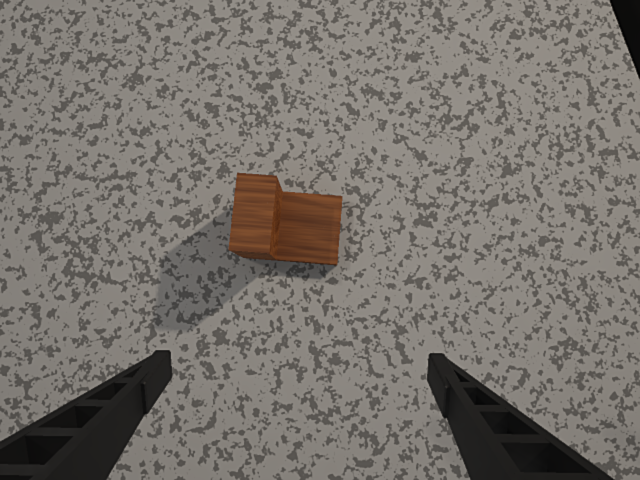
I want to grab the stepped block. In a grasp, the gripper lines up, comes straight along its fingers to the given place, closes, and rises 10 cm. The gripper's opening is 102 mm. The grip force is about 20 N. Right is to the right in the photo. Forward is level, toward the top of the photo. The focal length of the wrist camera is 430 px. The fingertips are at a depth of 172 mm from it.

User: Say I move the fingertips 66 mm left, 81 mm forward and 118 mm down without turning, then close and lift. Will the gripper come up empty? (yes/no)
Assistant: no

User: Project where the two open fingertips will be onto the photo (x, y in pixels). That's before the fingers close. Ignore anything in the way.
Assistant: (143, 220) and (288, 221)

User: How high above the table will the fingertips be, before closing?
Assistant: 25 mm

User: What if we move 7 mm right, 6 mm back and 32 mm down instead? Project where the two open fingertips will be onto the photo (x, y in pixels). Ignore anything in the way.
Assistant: (209, 367) and (425, 369)

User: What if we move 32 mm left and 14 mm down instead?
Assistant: (108, 359) and (344, 362)

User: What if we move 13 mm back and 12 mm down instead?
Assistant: (180, 391) and (421, 394)

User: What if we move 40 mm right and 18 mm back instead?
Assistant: (271, 410) and (532, 413)
